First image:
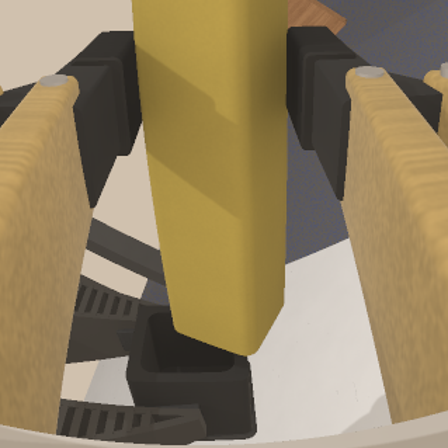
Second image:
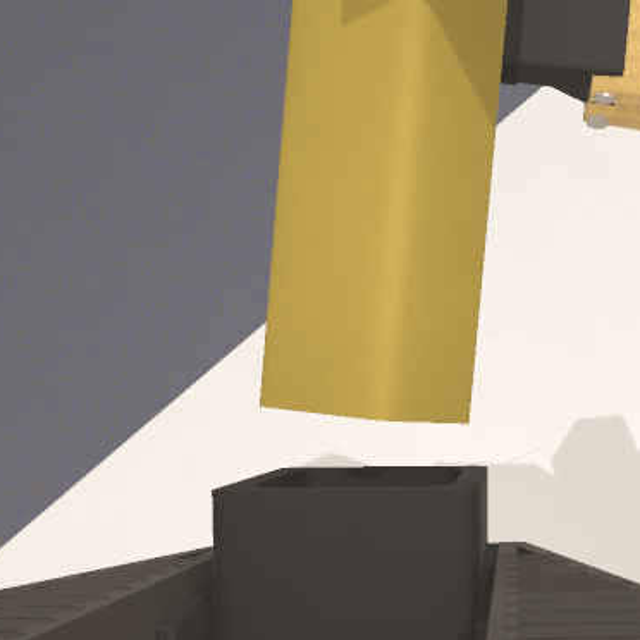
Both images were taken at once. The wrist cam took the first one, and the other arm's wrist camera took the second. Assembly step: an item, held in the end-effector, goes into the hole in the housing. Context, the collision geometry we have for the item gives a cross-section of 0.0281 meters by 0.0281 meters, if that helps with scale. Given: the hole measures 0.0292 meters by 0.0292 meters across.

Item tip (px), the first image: (230, 314)
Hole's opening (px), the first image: (188, 340)
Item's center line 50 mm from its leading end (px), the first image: (221, 186)
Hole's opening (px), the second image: (367, 476)
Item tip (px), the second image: (368, 415)
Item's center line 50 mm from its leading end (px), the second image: (392, 129)
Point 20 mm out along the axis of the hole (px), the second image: (365, 351)
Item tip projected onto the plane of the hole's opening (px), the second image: (368, 468)
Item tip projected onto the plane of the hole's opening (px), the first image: (232, 334)

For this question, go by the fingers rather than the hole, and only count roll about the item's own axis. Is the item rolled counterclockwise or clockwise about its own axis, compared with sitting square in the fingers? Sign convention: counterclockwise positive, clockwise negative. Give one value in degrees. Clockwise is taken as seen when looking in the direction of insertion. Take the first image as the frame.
-28

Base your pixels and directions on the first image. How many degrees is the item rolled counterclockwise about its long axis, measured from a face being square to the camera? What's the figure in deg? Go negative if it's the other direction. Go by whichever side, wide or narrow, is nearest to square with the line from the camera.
-29

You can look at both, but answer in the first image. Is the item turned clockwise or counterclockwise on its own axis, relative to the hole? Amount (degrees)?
Clockwise, 28°

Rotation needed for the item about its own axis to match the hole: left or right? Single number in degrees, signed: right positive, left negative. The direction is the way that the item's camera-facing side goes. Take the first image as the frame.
+28

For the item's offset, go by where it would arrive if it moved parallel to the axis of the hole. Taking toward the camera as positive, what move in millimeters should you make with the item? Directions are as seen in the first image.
1.2 mm

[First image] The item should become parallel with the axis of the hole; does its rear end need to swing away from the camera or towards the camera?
Away

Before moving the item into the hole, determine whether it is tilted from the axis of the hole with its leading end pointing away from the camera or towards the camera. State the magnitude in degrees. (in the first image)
Away, 6°

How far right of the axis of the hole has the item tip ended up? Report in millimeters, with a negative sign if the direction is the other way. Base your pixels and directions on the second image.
+0.2
